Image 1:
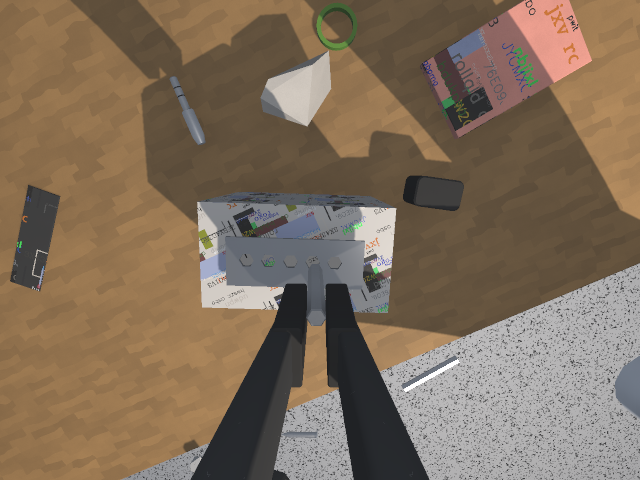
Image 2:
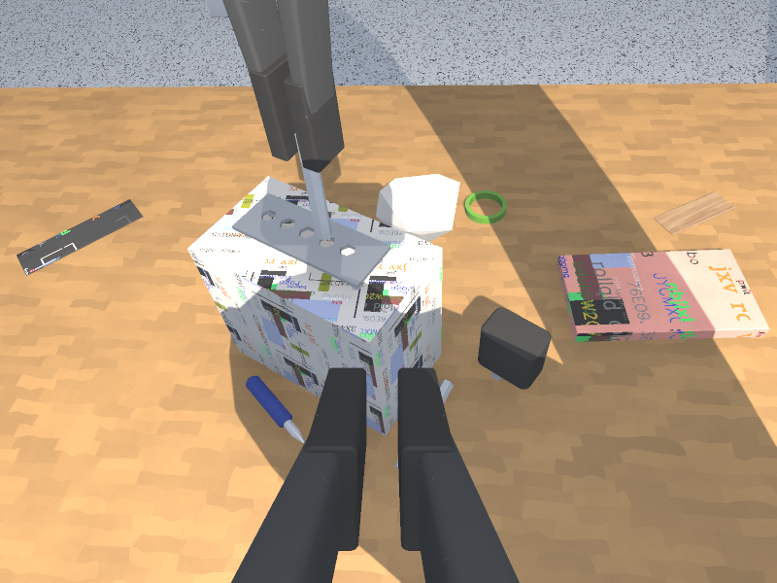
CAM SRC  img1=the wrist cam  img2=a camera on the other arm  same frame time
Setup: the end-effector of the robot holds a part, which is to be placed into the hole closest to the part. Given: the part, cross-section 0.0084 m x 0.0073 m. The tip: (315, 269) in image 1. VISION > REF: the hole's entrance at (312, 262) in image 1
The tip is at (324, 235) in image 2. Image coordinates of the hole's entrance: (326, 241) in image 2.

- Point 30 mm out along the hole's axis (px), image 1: (311, 277)
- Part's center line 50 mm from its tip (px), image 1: (316, 302)
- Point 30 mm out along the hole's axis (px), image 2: (317, 199)
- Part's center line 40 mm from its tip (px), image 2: (312, 176)
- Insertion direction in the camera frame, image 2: [0.07, 0.62, 0.78]
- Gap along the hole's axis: 7.2 mm
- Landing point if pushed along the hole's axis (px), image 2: (326, 245)
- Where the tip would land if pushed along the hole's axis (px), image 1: (315, 266)
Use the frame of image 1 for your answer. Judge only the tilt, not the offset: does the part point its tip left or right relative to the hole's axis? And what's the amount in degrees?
Left, 1.2 degrees
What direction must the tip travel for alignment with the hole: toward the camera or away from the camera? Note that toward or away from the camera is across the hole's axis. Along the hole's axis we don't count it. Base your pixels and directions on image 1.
Toward
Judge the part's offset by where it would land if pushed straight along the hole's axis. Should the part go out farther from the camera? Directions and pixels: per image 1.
No
